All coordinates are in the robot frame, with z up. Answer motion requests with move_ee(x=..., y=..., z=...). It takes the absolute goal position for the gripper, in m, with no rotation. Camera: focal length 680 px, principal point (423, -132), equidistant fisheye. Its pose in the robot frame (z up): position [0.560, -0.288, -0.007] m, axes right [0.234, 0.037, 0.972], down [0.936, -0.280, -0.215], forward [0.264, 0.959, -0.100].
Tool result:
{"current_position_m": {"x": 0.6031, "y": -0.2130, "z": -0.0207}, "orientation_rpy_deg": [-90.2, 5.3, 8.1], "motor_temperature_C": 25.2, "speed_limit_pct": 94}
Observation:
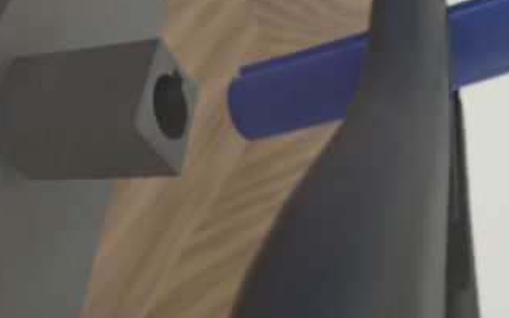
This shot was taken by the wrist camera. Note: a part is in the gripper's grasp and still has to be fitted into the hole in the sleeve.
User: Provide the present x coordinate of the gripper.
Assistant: 0.6031 m

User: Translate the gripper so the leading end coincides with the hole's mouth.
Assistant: move_ee(x=0.6025, y=-0.2111, z=-0.0330)

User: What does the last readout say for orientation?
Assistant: [-90.2, 5.3, 8.1]

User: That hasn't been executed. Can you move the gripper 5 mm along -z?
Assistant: move_ee(x=0.6031, y=-0.2130, z=-0.0257)
